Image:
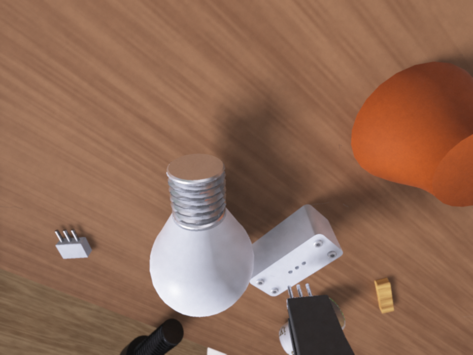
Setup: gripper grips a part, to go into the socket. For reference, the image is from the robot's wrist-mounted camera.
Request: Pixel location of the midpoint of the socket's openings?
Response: [297, 267]
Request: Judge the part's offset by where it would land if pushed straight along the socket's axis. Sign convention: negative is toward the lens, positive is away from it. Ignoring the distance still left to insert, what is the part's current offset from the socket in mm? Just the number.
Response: 1.9
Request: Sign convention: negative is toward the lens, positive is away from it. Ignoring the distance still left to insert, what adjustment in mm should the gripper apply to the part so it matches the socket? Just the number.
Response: -1.9
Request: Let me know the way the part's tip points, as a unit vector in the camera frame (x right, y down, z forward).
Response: [-0.02, -0.43, 0.90]
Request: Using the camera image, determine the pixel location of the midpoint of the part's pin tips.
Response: [298, 285]
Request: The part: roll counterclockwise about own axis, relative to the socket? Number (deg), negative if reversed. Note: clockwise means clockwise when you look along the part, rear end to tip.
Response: -40.2
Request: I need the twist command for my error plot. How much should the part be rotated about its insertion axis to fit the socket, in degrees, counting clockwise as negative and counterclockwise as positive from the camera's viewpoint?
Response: 40.2°
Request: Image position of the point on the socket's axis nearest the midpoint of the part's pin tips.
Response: [301, 282]
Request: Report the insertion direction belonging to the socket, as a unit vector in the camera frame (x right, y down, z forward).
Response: [-0.02, -0.52, 0.85]
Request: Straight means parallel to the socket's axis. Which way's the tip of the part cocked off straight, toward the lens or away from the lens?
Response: Away
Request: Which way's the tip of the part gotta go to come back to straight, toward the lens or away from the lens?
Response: Toward
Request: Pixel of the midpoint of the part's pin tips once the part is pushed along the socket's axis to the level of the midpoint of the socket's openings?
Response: [294, 270]
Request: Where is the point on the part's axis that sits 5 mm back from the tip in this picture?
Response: [300, 293]
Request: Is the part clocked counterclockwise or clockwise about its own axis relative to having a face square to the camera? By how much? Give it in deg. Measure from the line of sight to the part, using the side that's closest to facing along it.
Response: Clockwise, 10.1°
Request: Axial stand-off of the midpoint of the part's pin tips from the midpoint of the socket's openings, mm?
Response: 10.1 mm
